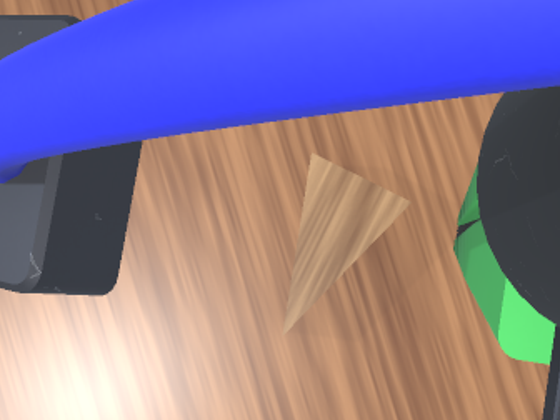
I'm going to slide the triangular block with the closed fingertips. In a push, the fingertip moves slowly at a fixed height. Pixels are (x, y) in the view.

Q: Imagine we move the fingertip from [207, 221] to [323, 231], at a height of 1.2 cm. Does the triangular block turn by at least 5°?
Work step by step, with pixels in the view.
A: In the view, it goes mostly right.
The center of mass is at [334, 232].
The push's line passes through the center of mass.
Pushing right, through the center of mass, slides it with almost no turn.
Answer: No.
